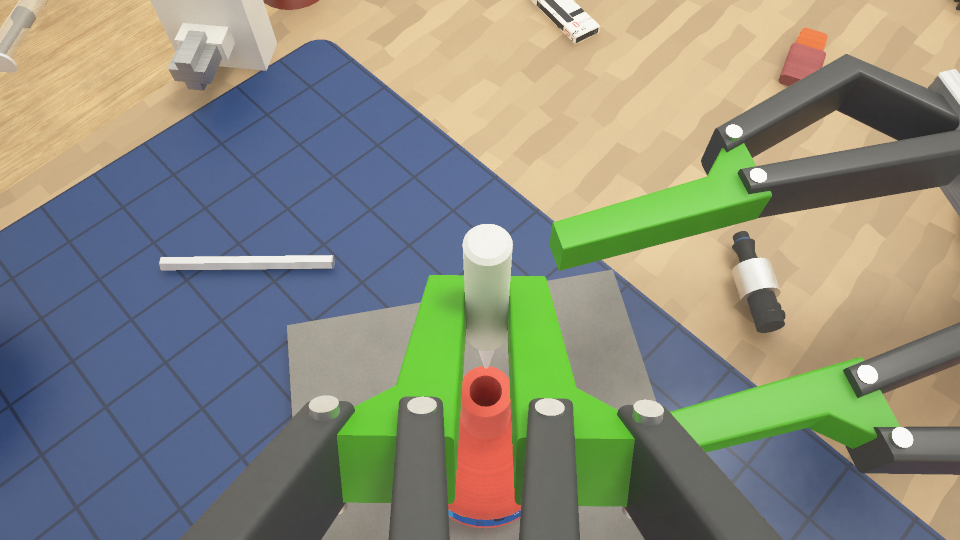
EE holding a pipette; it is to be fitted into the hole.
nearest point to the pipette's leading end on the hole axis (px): [485, 372]
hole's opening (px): [485, 390]
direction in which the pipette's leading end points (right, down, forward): [0.00, 0.51, 0.86]
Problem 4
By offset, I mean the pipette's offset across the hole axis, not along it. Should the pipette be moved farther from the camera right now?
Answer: No
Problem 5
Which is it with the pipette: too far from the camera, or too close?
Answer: Too far from the camera, 1.6 mm.
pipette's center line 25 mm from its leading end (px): [486, 324]
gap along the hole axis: 14.1 mm
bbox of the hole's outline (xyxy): [469, 375, 501, 406]
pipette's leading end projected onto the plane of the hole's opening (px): [486, 385]
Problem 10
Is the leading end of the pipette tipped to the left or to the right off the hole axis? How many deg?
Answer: 0.0°
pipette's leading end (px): [486, 366]
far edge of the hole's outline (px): [485, 375]
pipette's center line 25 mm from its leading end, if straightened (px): [486, 325]
